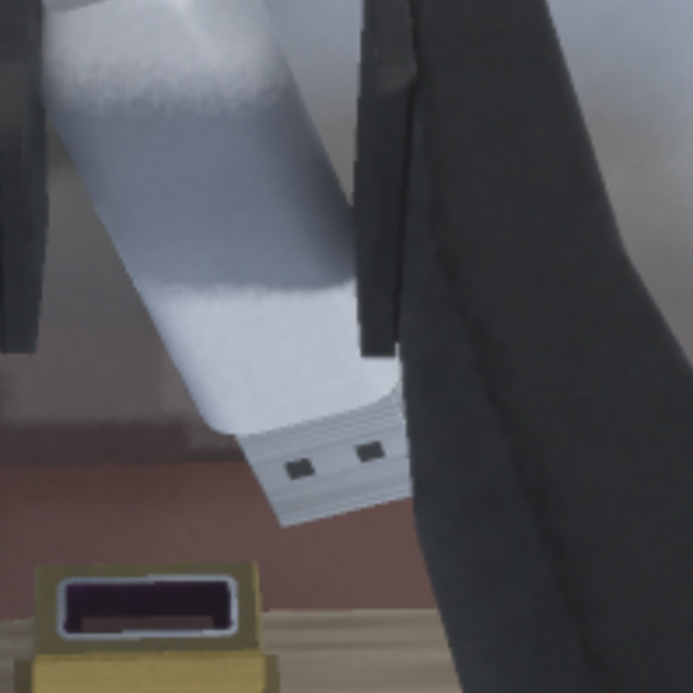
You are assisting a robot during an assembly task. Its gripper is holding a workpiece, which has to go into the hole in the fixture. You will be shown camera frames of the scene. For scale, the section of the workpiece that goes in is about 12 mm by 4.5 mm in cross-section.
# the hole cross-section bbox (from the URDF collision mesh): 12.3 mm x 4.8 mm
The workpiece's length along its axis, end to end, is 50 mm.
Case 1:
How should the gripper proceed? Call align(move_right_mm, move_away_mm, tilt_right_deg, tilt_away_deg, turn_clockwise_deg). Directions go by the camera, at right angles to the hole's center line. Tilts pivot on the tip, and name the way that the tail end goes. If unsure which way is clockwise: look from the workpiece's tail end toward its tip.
align(-15.2, -4.3, 20, 4, -2)
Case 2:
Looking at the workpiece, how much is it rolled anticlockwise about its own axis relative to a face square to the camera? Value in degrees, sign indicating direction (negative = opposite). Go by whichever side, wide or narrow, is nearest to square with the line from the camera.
-16
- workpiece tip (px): [357, 487]
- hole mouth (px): [147, 606]
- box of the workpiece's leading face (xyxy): [279, 444, 438, 530]
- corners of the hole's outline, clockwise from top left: [64, 583], [229, 580], [232, 630], [63, 634]
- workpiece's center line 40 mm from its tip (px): [169, 90]
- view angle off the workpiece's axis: 44 degrees
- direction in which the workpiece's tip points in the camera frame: [0.33, 0.78, 0.53]
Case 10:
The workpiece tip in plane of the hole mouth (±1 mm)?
no
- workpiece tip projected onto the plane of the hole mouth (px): [352, 570]
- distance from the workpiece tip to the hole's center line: 15.8 mm
